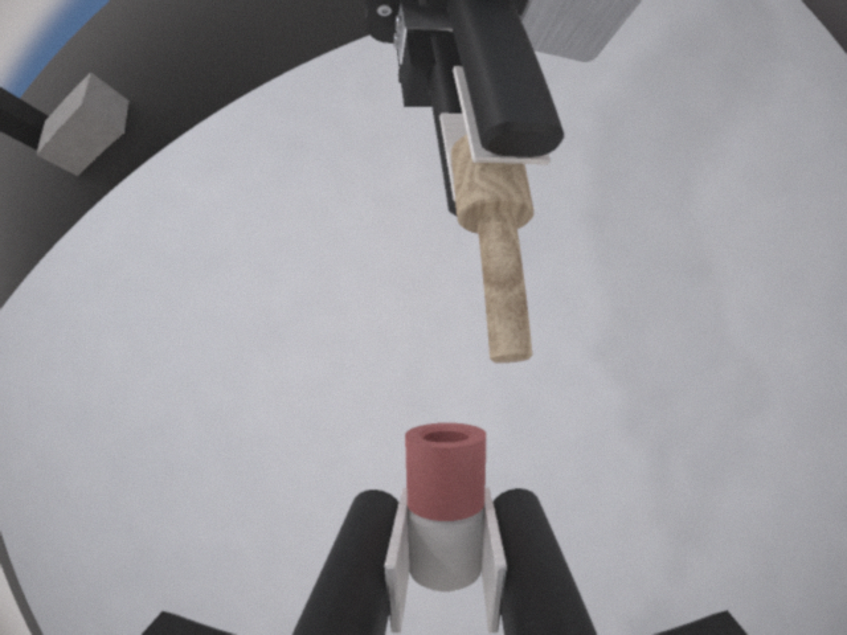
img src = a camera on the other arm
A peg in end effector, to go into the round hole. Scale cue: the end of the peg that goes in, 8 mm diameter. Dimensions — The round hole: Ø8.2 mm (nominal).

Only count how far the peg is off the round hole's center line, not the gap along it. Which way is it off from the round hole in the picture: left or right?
Right
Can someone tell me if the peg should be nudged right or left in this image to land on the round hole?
It should be nudged left.
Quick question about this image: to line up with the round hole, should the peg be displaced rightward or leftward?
It should be displaced leftward.
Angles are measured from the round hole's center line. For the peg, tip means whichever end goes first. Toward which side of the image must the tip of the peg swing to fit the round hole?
Left
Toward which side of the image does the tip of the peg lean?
Right
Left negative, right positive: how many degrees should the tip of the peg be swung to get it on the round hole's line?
-4°
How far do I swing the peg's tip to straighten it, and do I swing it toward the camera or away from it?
14°, away from the camera
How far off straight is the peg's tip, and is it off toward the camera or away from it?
14°, toward the camera
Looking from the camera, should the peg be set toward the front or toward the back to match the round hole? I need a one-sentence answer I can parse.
It should be set toward the front.
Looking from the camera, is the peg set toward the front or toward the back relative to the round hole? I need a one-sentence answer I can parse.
It is set toward the back.
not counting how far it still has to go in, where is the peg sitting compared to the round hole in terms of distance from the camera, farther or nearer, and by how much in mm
farther, 5 mm
